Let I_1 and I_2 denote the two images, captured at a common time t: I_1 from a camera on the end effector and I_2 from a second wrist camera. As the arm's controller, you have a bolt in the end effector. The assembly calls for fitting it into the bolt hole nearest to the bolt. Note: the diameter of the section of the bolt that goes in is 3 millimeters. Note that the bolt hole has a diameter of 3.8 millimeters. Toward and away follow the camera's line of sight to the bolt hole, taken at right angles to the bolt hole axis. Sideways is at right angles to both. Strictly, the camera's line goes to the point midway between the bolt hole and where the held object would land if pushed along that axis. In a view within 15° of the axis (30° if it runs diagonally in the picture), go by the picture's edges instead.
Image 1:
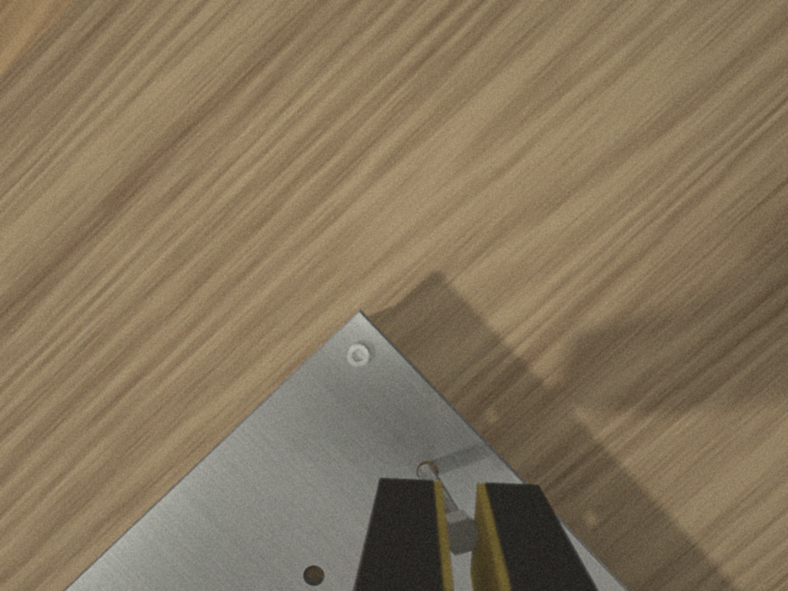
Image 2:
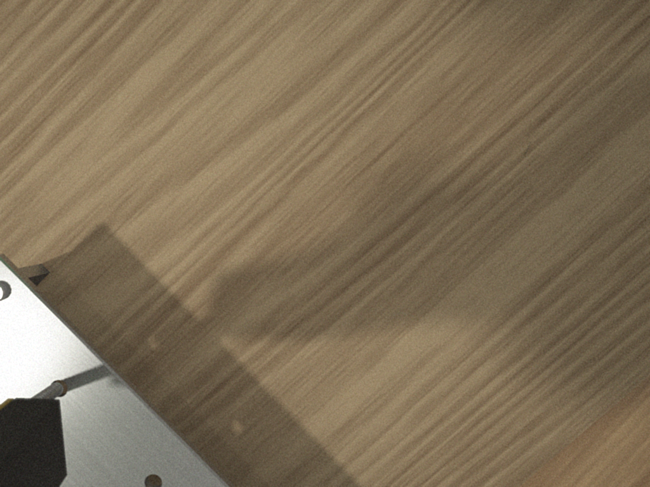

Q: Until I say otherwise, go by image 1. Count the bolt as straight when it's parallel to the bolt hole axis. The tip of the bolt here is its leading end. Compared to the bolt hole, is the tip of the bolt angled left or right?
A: Left.
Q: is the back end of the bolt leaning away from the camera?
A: no
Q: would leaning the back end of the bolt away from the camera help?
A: yes
